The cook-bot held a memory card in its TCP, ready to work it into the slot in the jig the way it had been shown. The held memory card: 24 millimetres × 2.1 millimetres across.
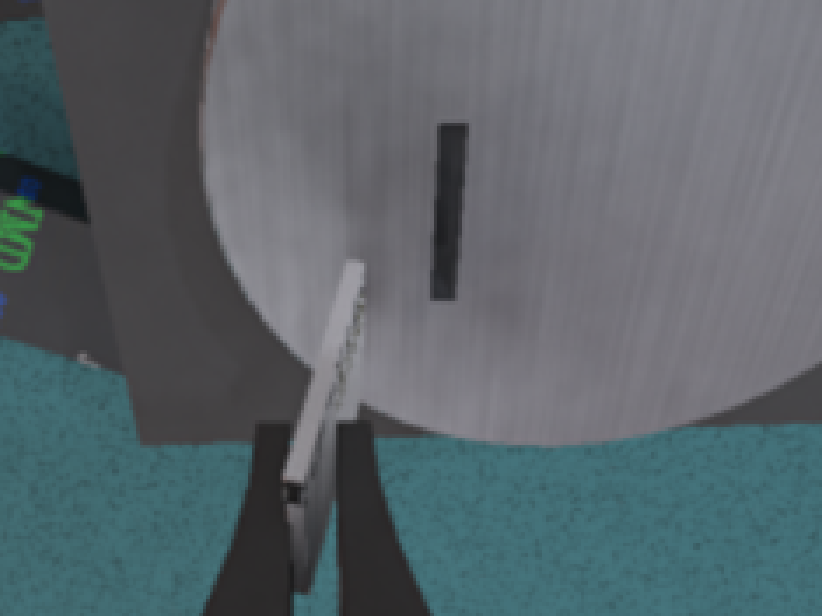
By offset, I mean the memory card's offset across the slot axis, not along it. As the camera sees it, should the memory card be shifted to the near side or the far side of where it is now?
the near side
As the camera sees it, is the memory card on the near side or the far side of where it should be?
the far side
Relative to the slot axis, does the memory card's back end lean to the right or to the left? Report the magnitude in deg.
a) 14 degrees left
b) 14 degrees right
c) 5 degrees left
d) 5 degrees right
a
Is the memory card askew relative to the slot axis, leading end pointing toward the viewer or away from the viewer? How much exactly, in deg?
7 degrees toward
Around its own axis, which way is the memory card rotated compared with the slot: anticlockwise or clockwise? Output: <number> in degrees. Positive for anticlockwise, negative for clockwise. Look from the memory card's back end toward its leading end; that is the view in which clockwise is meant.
-2
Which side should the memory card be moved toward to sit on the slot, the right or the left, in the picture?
right
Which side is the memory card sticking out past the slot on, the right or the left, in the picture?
left
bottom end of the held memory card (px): (355, 330)
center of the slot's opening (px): (447, 218)
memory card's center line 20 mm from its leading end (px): (321, 455)
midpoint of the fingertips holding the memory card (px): (314, 441)
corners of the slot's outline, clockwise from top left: (438, 123), (469, 122), (456, 300), (429, 301)
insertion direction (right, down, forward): [-0.01, -0.70, 0.71]
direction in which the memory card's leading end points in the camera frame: [0.21, -0.79, 0.58]
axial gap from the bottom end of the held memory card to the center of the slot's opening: 7.6 mm
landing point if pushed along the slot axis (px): (353, 294)
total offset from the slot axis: 16.3 mm
